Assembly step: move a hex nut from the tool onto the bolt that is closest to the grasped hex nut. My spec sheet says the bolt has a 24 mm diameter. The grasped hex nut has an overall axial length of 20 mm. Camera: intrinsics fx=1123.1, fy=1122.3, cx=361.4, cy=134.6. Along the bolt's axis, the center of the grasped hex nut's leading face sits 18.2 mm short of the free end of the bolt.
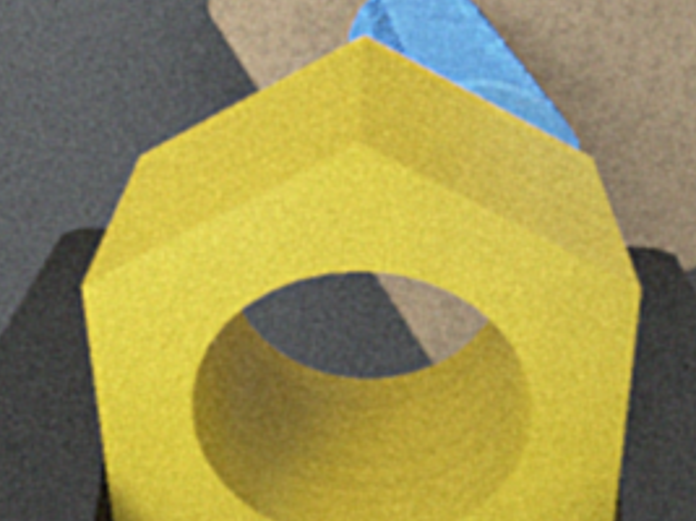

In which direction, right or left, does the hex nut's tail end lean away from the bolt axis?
Left

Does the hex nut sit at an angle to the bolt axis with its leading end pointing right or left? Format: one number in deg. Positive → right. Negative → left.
5.2

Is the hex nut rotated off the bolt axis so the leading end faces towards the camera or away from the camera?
Towards

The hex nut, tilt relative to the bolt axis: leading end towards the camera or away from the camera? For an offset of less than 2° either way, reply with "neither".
Towards

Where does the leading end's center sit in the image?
(366, 266)

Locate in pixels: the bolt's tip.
(475, 186)

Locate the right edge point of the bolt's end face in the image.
(576, 162)

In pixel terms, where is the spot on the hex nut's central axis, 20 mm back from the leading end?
(361, 412)

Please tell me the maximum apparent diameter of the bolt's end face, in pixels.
207 px

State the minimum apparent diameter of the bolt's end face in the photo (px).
193 px

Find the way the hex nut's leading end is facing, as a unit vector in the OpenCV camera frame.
[0.02, -0.43, 0.90]

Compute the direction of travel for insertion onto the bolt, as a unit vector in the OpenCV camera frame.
[-0.03, -0.28, 0.96]

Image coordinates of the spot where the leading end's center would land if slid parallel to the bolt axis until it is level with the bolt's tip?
(360, 199)
